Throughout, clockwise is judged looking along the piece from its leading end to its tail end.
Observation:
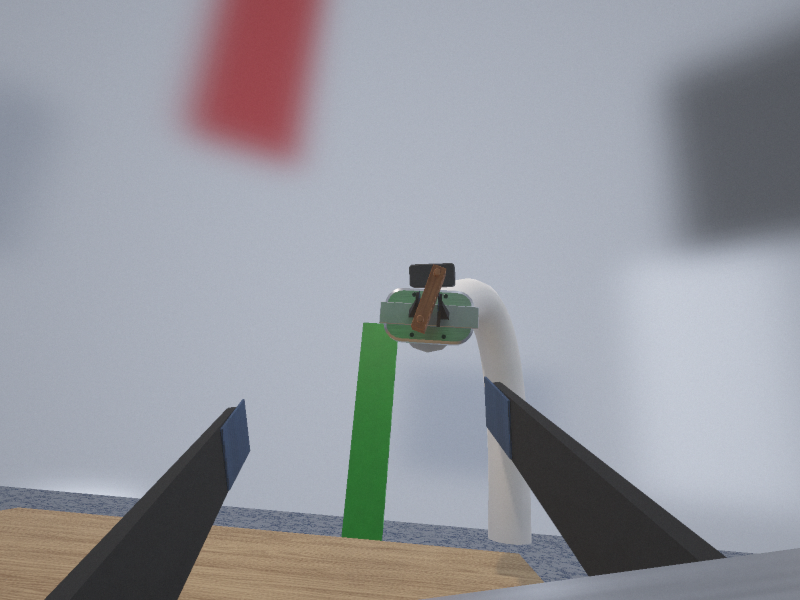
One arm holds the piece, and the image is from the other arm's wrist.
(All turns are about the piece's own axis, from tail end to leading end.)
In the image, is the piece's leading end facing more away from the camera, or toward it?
toward
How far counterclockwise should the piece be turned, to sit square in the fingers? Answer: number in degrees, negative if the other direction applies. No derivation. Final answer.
17
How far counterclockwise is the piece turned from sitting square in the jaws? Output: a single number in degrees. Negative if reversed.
-17
